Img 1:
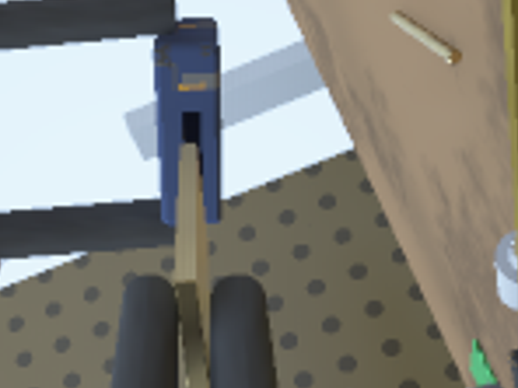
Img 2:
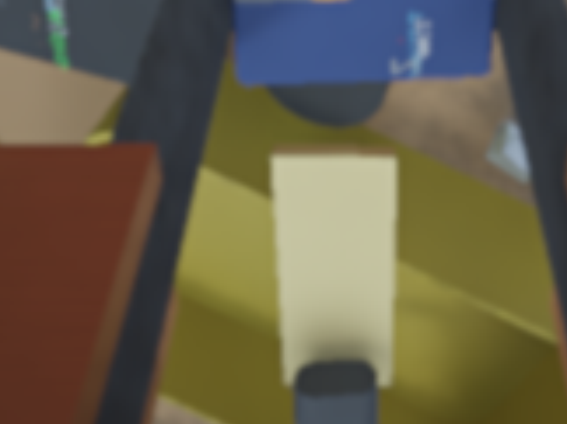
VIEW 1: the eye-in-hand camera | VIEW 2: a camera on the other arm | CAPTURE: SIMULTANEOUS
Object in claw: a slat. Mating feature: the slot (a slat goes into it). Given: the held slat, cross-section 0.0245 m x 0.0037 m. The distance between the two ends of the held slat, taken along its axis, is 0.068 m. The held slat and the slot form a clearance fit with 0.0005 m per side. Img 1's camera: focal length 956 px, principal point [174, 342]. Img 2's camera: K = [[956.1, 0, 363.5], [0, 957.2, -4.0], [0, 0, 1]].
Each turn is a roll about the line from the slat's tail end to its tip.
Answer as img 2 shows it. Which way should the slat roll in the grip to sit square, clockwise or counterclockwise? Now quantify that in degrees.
6° counterclockwise
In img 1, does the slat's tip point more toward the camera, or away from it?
Away
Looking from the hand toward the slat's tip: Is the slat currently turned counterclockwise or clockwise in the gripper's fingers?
Counterclockwise
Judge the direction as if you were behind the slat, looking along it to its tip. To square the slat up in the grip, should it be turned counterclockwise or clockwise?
Clockwise
